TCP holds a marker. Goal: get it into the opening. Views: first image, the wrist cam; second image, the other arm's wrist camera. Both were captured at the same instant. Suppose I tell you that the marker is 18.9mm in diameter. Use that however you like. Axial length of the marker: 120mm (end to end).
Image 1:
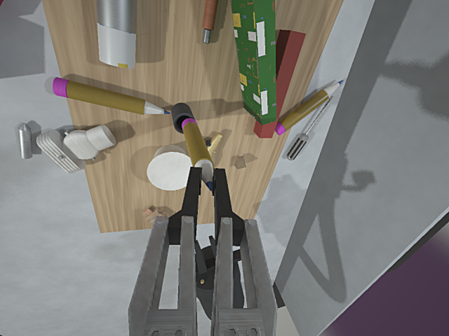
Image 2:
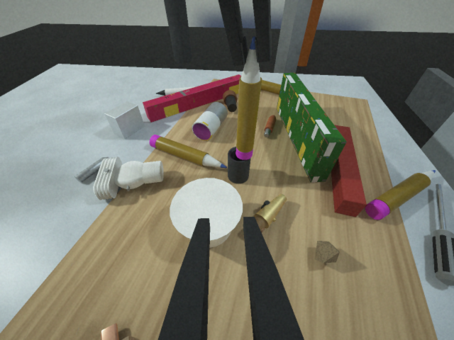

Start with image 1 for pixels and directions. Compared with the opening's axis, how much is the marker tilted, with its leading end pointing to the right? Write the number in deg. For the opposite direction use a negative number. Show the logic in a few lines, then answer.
Leading end at x=189, y=125
50 mm back along its center line: x=196, y=145
If it were straight, that would be at x=196, y=144
The difference has a component of 0.0 px to the right
At about 0.97 px/mm, that's 0.0 / 0.97 = 0.0 mm
Its rear end leans asin(0.0 / 50) = 0° that way
Answer: 0
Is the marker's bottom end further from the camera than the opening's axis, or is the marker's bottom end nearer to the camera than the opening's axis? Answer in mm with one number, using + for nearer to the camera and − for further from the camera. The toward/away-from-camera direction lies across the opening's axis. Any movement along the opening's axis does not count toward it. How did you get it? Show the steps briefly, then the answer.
Image 1: leading end at x=189, y=125, opening at x=184, y=123
Image 2: leading end at x=244, y=154, opening at x=239, y=153
Let g be the gap along the axis, d the offset away from image 1's camera, and s the offset to the right in image 1
s ≈ 5.0 mm
In image 1 it looks 3.0 mm out along the axis: 0.4 g + 0.92 d - 0.02 s = 3.0
In image 2 it looks -0.4 mm out along the axis: 0.73 g - 0.68 d + 0.1 s = -0.4
Solving: g = 1.4 mm, d = 2.8 mm
Answer: -2.8
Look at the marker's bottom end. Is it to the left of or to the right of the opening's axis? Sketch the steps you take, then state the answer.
Leading end at x=189, y=125, opening at x=184, y=123
Gap along the axis ≈ 1.4 mm
Pushed straight in, it lands at x=189, y=124
Its miss has a component of 4.1 px to the right
Scale that way ≈ 0.82 px/mm
Offset = 4.1 / 0.82 = 5.0 mm
Answer: Right
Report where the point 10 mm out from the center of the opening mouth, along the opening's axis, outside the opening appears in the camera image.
x=185, y=127
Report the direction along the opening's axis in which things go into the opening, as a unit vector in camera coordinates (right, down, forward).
[-0.26, -0.59, 0.76]
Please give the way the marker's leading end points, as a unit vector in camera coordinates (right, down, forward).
[-0.26, -0.60, 0.75]
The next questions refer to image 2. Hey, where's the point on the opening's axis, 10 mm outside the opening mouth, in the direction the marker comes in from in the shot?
x=239, y=147
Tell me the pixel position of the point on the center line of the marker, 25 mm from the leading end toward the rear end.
x=245, y=137
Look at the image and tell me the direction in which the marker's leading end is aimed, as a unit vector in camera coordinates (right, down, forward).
[0.01, 0.69, 0.73]
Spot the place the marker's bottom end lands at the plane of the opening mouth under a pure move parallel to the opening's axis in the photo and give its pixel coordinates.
x=244, y=155
